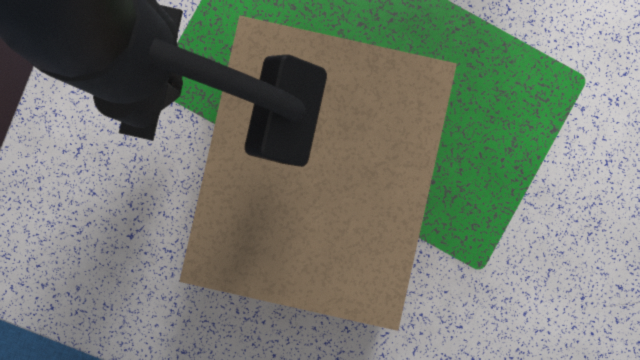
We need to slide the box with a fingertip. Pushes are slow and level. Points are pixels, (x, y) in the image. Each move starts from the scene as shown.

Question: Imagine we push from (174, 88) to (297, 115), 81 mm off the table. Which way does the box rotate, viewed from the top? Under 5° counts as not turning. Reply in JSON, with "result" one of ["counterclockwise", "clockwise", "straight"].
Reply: {"result": "clockwise"}

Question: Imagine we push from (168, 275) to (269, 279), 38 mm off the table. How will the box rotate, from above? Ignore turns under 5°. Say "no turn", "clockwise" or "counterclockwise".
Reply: counterclockwise
